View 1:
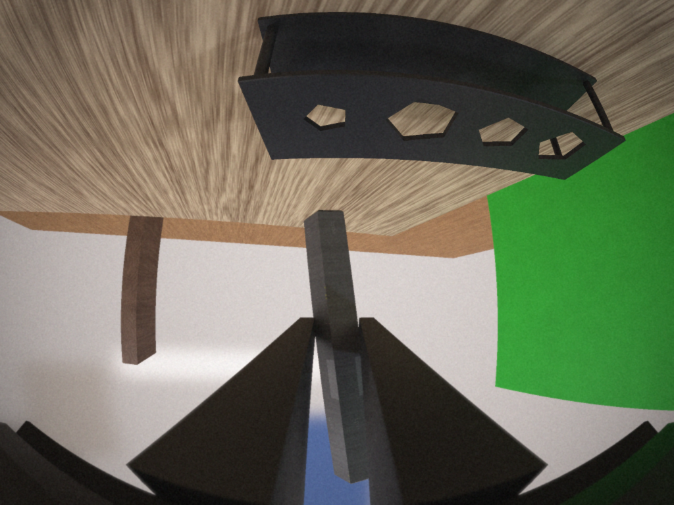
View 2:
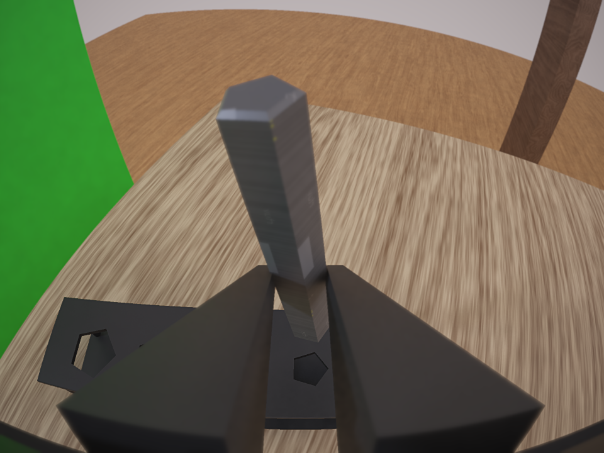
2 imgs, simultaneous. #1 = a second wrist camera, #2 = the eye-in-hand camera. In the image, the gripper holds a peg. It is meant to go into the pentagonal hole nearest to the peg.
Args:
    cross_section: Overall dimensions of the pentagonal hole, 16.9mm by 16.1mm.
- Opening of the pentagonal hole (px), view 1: [326, 118]
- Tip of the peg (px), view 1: [325, 215]
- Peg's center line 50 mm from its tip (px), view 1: [342, 364]
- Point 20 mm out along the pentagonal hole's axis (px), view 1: [325, 162]
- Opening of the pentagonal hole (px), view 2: [309, 368]
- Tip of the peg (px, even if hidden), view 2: [311, 325]
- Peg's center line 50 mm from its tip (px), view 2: [293, 248]
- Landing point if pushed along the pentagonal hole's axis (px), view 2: [309, 359]
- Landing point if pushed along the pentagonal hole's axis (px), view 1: [326, 125]
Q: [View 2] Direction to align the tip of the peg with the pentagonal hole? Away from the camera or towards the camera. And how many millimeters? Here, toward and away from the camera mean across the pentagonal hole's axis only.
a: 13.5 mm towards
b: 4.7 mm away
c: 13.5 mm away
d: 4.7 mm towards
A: d
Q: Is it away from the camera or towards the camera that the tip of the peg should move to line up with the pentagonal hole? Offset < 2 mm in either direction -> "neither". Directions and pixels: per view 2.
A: Towards
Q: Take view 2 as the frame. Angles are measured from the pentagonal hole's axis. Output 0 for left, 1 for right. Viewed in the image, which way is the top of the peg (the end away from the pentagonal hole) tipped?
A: 0
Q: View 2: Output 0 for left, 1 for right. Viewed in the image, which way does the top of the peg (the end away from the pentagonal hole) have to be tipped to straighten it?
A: 1
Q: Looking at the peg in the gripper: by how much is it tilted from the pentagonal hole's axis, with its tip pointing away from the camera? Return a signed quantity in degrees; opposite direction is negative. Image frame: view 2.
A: 3.5
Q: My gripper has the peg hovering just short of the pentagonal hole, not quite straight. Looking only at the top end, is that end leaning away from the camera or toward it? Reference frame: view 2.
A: Toward the camera.
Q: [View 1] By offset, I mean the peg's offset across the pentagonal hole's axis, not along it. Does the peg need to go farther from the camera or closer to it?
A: Closer to the camera, by 4.7 mm.
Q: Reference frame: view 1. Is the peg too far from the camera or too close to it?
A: Too far from the camera, by 4.7 mm.
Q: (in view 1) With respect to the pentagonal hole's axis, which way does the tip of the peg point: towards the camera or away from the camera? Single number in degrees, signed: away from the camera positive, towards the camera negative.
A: 3.3
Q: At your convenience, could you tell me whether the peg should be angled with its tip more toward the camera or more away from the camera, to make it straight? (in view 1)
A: Toward
